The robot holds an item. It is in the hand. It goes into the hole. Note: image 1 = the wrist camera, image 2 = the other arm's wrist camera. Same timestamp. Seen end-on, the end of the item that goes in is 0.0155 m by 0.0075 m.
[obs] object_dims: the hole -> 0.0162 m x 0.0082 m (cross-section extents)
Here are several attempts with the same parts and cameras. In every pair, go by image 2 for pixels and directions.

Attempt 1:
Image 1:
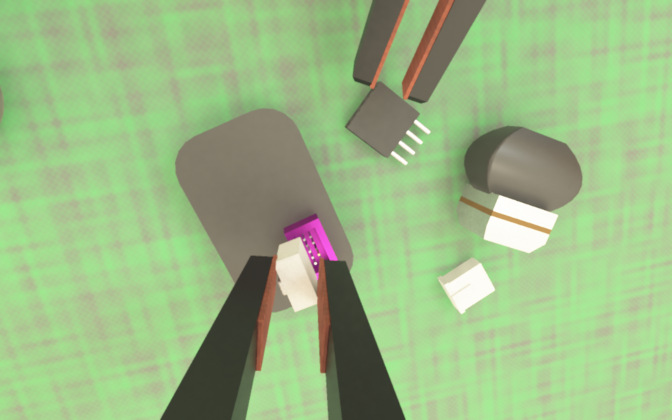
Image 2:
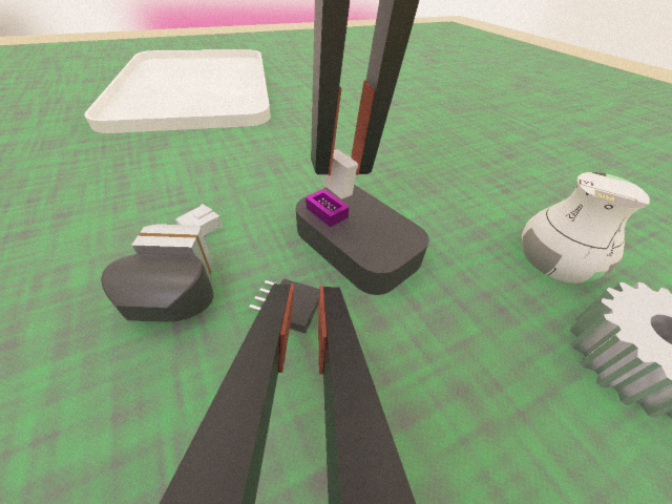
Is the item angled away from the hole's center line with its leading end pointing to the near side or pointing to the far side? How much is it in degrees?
2 degrees to the near side

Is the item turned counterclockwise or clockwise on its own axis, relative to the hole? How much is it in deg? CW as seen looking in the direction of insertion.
3 degrees clockwise

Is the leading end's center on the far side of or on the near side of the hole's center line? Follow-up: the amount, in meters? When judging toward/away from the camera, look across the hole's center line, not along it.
0.003 m to the far side

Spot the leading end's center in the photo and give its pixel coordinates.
x=337, y=190

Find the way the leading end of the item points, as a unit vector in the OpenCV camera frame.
[-0.12, 0.72, 0.68]

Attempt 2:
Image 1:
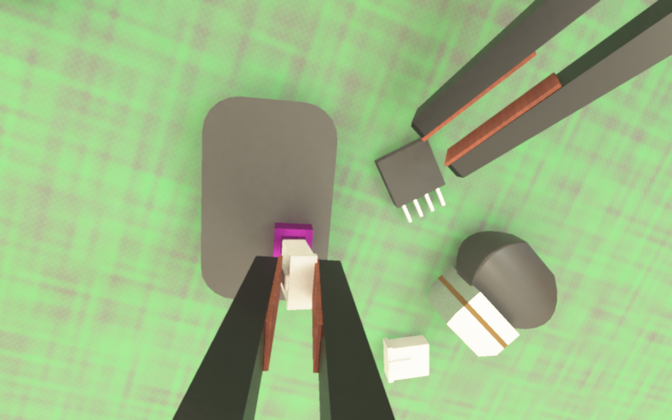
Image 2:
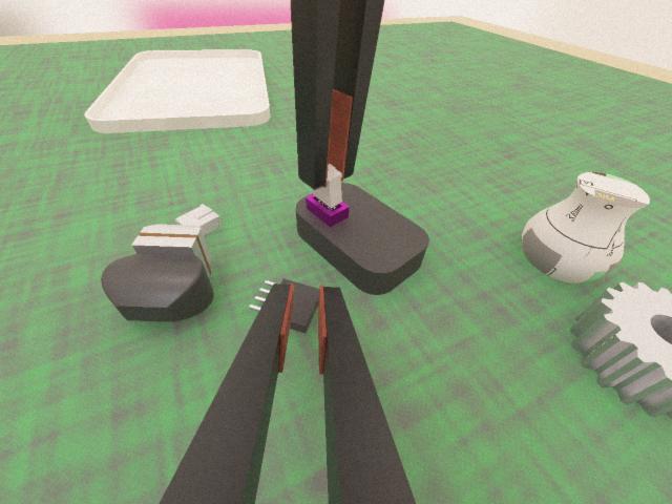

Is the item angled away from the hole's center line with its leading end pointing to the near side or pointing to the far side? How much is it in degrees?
6 degrees to the far side

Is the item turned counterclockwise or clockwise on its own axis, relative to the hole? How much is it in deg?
0 degrees

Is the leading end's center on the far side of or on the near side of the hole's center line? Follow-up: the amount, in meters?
0.000 m

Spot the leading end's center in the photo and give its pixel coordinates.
x=327, y=198

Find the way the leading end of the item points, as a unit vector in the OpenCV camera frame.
[0.06, 0.63, 0.77]

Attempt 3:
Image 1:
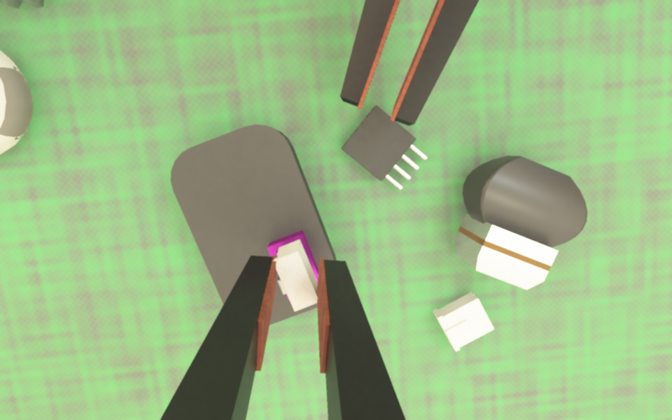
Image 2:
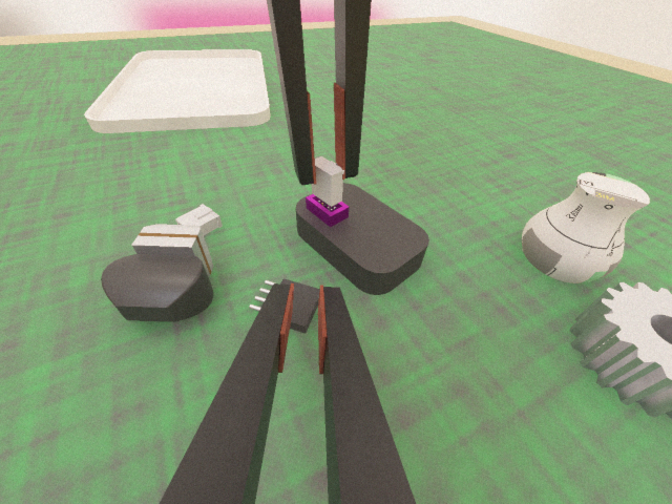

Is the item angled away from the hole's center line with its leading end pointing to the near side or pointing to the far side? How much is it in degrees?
0 degrees

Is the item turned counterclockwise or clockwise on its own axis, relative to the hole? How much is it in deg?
1 degree counterclockwise

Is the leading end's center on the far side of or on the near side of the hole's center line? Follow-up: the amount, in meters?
0.003 m to the near side

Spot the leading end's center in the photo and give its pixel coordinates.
x=326, y=197

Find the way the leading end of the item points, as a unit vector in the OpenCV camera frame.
[-0.01, 0.70, 0.71]

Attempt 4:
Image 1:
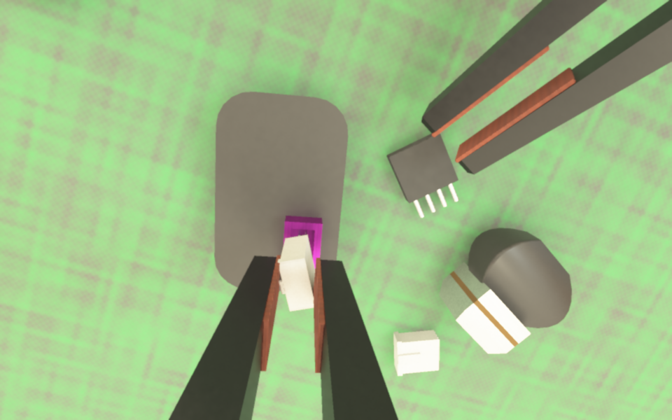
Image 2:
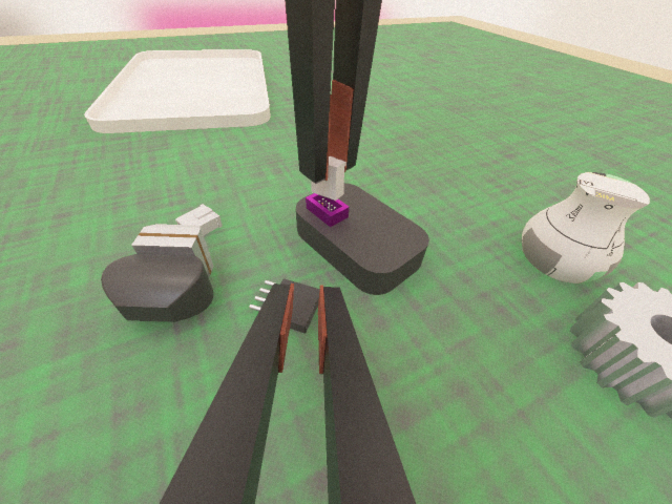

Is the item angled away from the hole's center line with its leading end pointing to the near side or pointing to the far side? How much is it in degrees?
6 degrees to the near side

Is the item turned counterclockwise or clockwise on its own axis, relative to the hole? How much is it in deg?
15 degrees counterclockwise

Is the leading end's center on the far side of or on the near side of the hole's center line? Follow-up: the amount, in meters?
0.000 m

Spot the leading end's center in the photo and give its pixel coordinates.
x=327, y=193

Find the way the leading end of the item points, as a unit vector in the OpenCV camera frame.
[0.00, 0.77, 0.63]

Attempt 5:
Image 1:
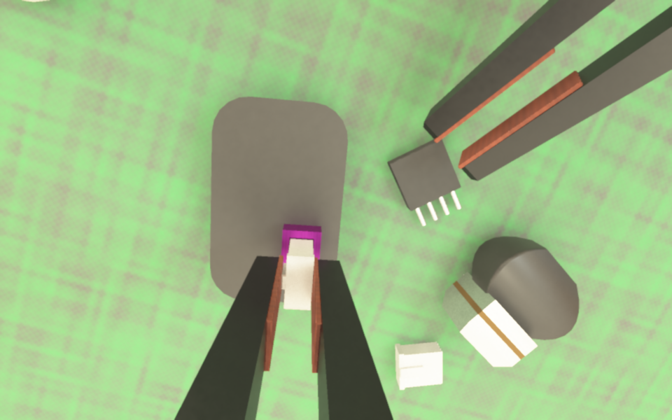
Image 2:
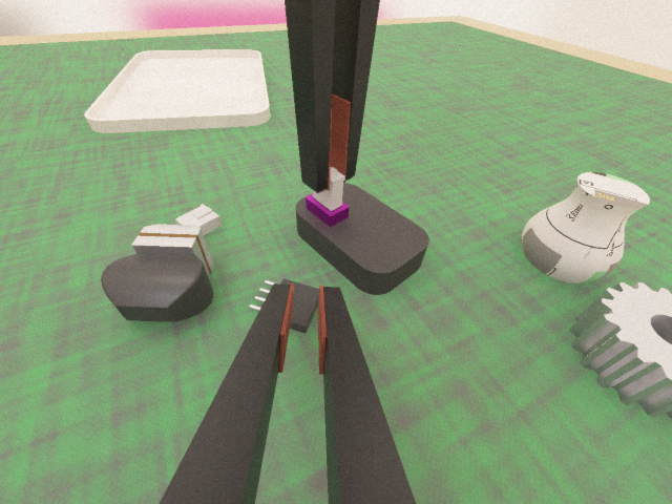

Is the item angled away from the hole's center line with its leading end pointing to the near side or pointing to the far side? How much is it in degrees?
0 degrees

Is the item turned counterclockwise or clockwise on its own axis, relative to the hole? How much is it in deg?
0 degrees

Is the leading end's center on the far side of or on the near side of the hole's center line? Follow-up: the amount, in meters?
0.000 m

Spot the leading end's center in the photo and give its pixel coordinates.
x=327, y=201

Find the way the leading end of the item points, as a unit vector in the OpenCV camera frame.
[-0.04, 0.71, 0.71]

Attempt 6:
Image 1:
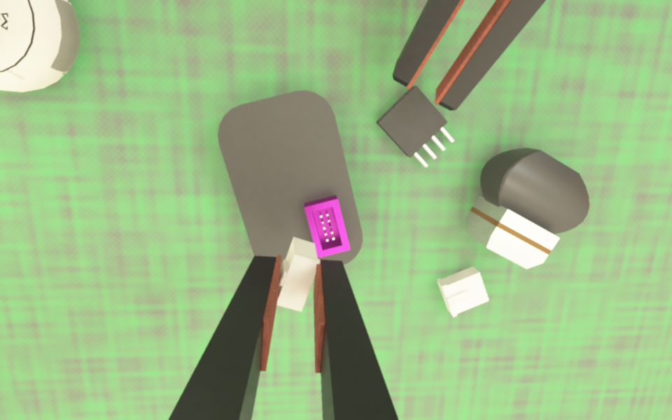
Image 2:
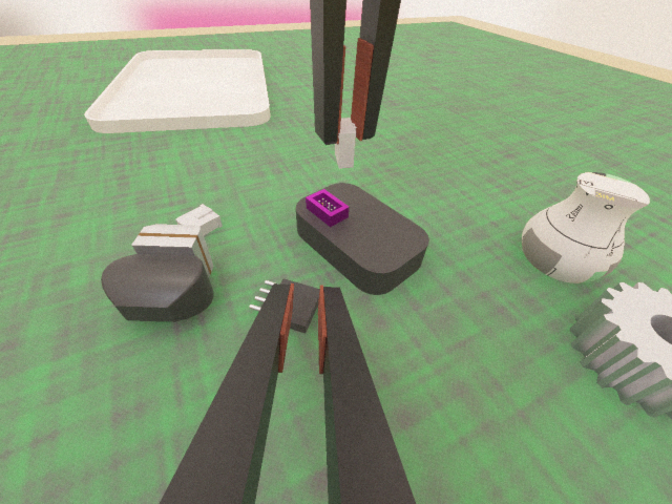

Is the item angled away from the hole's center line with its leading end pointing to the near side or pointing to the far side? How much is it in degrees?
0 degrees

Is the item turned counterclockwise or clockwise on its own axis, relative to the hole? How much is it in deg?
34 degrees clockwise

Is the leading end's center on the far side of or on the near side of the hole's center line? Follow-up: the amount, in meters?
0.010 m to the far side

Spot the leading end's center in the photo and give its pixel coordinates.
x=343, y=160

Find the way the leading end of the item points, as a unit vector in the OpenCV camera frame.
[0.00, 0.70, 0.71]
